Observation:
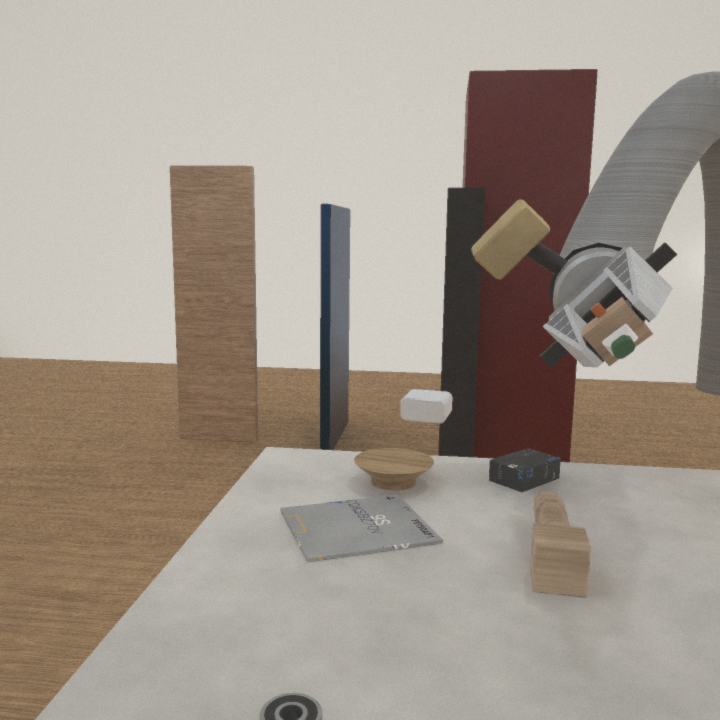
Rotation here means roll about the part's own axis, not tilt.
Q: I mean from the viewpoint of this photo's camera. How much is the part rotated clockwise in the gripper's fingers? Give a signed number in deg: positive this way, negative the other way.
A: +5
